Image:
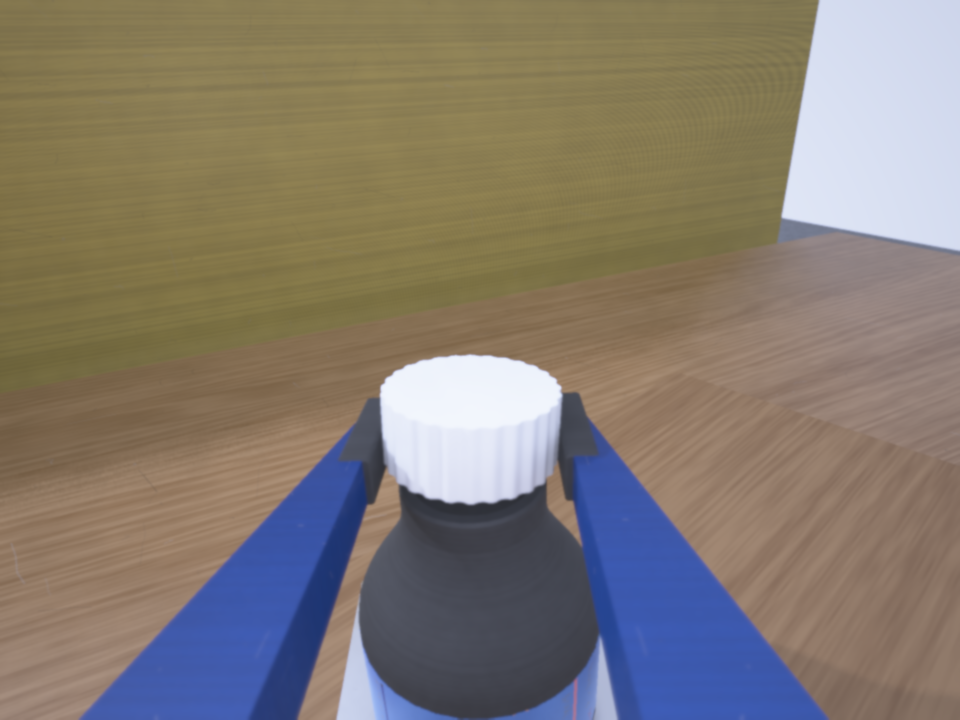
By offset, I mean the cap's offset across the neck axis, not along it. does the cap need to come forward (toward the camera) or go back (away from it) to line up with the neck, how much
back, 2 mm
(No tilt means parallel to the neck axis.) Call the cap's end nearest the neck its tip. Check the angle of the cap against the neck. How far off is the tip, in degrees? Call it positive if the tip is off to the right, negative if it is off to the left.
-3°
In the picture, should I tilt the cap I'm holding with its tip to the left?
No
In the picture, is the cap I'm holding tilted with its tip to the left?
Yes
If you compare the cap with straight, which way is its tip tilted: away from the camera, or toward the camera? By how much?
Toward the camera, 3 degrees
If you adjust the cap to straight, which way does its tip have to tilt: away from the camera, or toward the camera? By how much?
Away from the camera, 3 degrees
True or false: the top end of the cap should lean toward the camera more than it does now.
True
